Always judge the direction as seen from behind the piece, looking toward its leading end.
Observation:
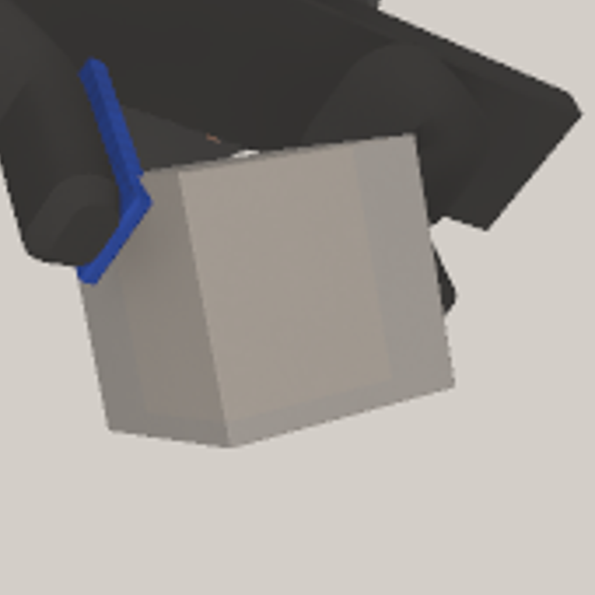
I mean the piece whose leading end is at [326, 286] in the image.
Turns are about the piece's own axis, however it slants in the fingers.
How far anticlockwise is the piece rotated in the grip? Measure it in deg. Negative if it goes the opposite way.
-24
